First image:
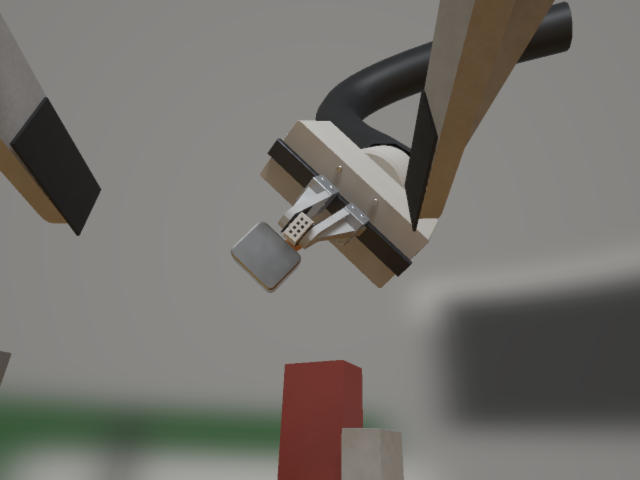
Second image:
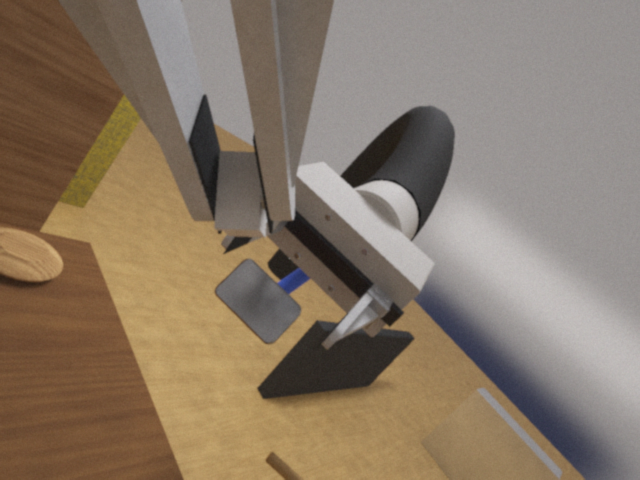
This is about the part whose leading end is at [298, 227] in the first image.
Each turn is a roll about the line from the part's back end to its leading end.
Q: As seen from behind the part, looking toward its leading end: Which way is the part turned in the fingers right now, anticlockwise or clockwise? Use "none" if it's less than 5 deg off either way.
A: none

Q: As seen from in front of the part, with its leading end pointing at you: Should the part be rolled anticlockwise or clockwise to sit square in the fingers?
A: Clockwise
